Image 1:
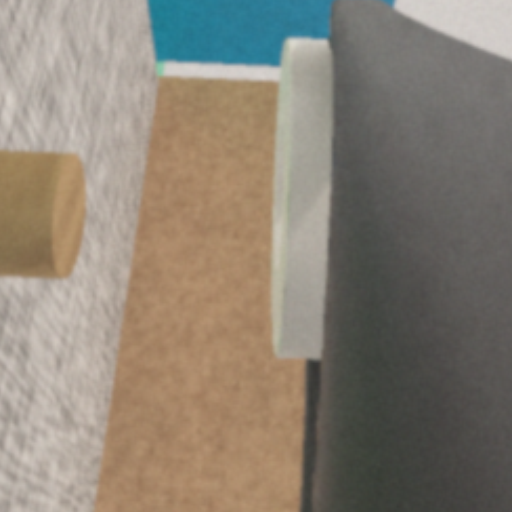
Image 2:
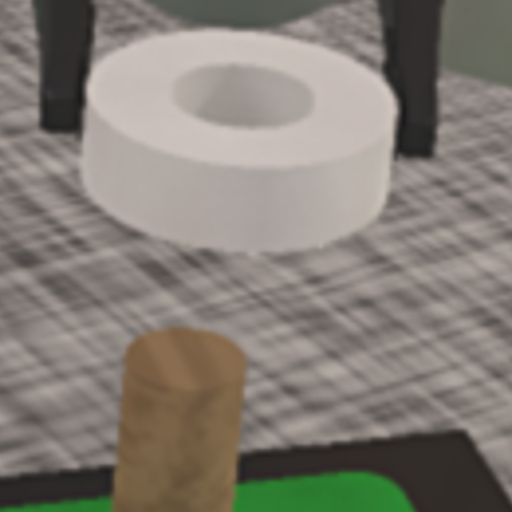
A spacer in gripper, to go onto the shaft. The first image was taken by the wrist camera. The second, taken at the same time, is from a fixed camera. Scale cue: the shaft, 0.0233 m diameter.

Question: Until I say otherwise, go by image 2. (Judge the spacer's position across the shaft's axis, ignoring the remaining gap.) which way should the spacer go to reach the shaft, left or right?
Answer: left
